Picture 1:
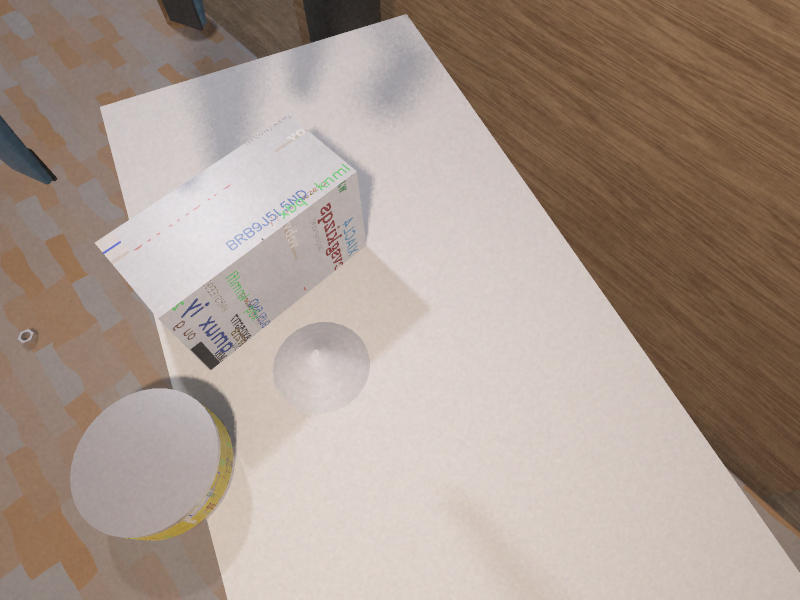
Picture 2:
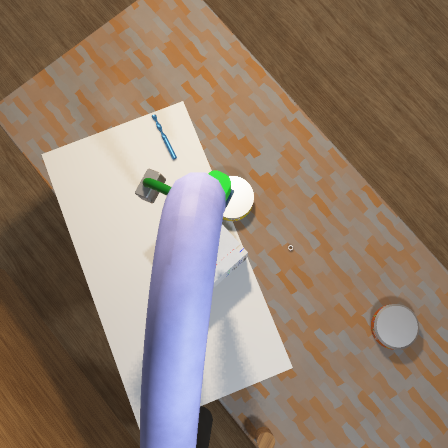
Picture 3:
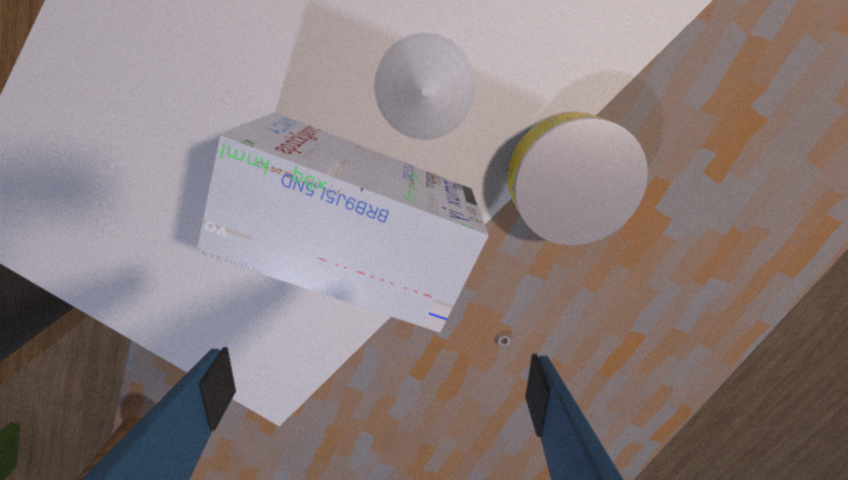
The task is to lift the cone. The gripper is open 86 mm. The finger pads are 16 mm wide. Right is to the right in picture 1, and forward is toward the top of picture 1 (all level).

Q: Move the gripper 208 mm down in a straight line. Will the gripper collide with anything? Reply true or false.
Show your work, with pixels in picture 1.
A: Path of the gripper's tip: [119, 92] to [256, 318]
Height above the table: 206 mm to -1 mm
After 120 mm, a finger hits the box at [165, 313].
Answer: true
